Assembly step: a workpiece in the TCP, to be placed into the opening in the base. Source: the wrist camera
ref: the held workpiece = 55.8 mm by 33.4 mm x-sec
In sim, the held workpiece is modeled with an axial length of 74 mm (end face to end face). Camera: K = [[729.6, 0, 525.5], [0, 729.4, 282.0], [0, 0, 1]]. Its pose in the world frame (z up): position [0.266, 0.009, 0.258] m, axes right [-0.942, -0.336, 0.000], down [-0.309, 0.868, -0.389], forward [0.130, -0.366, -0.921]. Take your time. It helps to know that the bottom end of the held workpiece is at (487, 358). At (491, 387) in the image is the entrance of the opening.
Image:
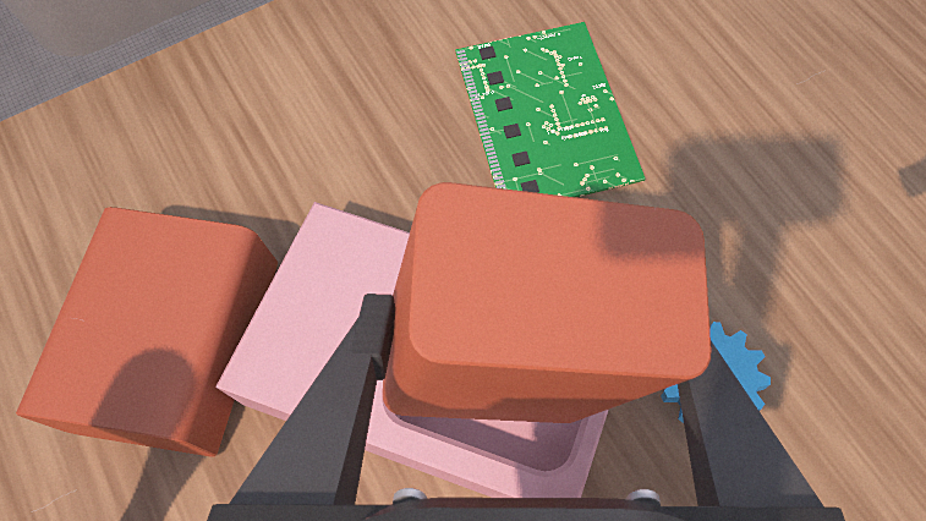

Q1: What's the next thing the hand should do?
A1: Swing the workpiece's rear end 14° left and 5° up in the image, pivoting on its leading end. Roll it 19° clockwise, as seen from its rear end. Then guide it straight in.

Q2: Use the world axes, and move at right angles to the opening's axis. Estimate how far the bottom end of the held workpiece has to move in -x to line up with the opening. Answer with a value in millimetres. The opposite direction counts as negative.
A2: -1

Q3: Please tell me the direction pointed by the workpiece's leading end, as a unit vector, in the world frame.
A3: [0.26, -0.01, -0.97]

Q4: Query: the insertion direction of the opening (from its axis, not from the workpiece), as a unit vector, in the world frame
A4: [0.00, 0.00, -1.00]

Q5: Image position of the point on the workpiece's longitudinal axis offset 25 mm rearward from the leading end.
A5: (508, 339)

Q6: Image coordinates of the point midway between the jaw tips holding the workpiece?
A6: (527, 306)

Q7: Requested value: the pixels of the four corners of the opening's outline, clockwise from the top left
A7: (426, 304), (600, 362), (562, 478), (379, 411)

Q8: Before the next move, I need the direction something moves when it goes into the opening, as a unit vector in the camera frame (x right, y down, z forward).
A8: [0.00, 0.39, 0.92]

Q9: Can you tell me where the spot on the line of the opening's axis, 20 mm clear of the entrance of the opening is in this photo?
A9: (488, 369)

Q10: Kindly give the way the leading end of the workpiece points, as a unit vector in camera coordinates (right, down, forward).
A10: [-0.24, 0.29, 0.93]

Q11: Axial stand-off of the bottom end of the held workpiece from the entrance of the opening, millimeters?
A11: Can't tell exactly when looking along the axis: probably 25 to 50 mm. A look from the side would settle it.

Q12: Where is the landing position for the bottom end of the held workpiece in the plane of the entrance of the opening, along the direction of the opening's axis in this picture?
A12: (493, 392)
